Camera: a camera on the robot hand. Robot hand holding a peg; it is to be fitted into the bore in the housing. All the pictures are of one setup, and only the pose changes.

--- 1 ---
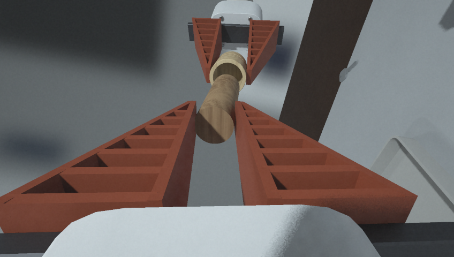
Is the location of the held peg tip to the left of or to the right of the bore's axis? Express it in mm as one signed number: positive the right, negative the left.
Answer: 1.1
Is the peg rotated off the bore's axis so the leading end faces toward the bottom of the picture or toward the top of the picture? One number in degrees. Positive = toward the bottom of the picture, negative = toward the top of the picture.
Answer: 0
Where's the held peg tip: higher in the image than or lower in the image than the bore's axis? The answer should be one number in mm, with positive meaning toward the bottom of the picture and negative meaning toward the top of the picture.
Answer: 1.8

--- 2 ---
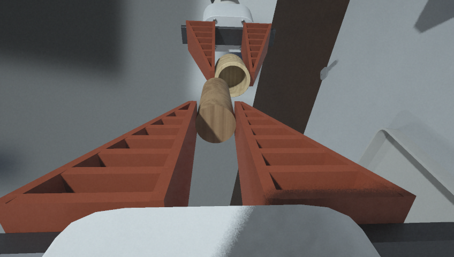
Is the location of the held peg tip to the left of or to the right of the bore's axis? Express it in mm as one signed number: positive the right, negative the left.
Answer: -15.6
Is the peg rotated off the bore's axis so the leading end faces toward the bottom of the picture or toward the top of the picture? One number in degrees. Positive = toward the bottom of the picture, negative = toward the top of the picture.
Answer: 3
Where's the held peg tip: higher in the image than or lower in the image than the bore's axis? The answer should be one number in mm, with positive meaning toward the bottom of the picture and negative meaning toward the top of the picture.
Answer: 1.0

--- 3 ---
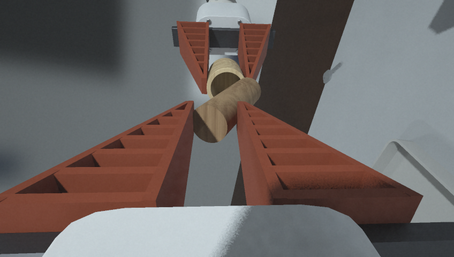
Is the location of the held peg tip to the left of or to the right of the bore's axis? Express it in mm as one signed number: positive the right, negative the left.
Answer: 15.8
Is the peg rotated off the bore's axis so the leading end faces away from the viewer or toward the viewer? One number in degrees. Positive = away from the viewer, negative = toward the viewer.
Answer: 9
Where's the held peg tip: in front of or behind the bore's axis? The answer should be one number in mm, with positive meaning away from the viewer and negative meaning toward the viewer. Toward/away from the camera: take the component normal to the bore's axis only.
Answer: 4.8

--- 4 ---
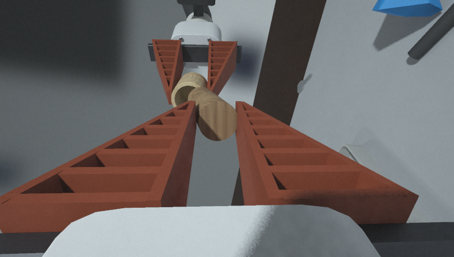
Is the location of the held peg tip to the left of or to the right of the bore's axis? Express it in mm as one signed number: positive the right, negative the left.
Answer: 10.1
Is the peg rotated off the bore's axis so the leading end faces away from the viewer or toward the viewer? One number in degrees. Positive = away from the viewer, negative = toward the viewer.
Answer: 11
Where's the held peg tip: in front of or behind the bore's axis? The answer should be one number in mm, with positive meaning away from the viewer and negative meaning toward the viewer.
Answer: -11.9
